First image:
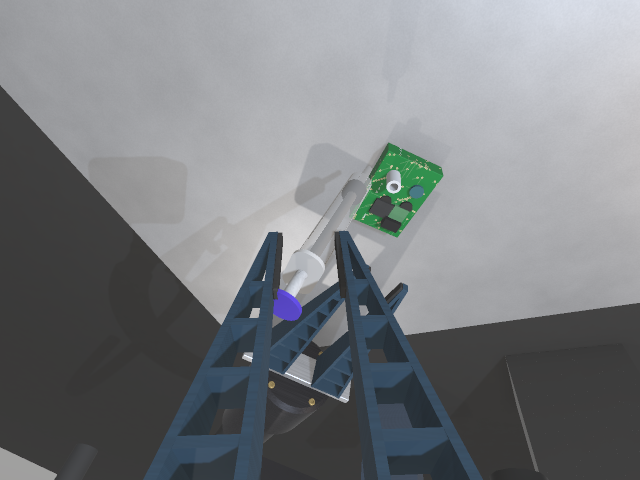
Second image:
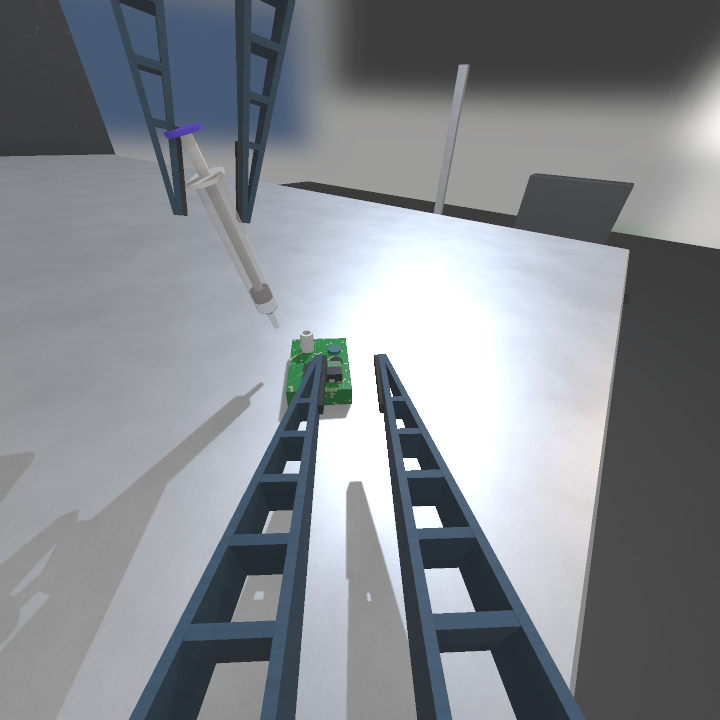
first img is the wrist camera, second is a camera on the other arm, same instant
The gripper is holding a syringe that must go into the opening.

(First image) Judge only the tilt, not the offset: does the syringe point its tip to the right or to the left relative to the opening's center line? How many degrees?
right, 15 degrees

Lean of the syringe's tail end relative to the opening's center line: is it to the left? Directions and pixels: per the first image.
yes

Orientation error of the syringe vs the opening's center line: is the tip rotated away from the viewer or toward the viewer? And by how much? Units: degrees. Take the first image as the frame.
toward, 1 degree

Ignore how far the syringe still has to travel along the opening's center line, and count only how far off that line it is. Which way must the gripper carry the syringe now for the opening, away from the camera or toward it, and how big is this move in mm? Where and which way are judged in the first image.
Away from the camera, 11.3 mm.

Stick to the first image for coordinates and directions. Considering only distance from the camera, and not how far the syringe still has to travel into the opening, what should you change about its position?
Move it farther from the camera

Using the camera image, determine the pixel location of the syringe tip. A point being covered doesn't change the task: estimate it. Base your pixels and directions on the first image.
(368, 168)

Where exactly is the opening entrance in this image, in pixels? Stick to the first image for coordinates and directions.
(393, 187)

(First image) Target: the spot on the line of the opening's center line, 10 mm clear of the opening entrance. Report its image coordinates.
(394, 197)

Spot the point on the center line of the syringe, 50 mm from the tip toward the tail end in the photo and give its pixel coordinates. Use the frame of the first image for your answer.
(330, 228)

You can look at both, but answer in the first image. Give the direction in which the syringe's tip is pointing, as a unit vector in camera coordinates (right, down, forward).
[0.40, -0.61, 0.68]

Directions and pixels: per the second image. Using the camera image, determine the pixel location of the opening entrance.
(306, 332)

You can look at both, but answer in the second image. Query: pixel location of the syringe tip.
(277, 326)

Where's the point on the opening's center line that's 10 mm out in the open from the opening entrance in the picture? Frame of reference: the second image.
(305, 317)

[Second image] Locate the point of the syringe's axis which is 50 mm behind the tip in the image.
(236, 241)

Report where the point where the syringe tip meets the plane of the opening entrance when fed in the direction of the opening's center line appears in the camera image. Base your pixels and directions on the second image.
(277, 329)

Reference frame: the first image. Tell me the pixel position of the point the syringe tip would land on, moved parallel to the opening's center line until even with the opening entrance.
(369, 167)
